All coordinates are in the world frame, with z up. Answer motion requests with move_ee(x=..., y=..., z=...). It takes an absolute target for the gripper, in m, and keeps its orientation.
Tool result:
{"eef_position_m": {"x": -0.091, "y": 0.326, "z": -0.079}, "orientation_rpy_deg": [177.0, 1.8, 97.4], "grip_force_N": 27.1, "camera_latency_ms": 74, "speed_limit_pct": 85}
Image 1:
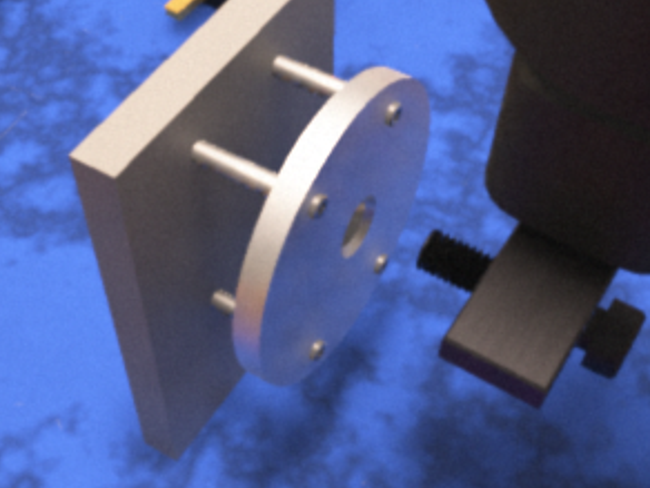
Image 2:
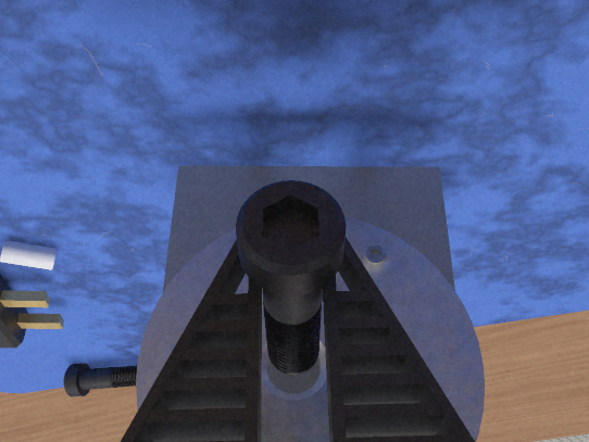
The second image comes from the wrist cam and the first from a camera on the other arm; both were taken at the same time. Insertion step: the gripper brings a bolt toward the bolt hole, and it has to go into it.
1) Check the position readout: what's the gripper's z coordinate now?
-0.079 m

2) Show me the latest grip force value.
27.1 N
